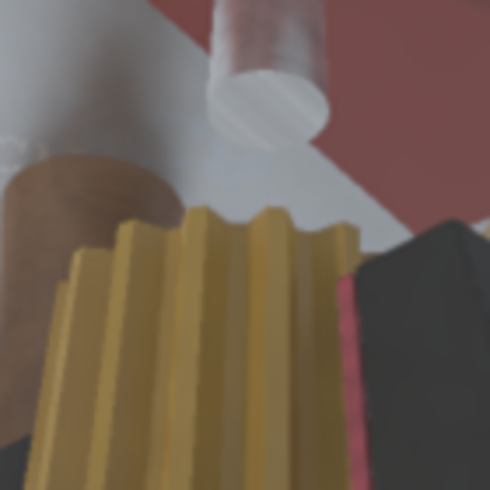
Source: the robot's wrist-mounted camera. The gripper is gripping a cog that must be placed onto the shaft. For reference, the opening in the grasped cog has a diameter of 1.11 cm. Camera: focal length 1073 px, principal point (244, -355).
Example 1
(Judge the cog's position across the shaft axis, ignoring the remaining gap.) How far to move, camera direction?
1.0 mm away from the camera.

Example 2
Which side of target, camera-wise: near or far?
Near.

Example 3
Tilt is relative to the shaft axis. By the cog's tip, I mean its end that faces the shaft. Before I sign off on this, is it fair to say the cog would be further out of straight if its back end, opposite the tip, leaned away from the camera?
Yes

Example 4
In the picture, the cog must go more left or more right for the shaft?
More right

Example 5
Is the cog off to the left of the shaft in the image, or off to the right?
It's off to the left.
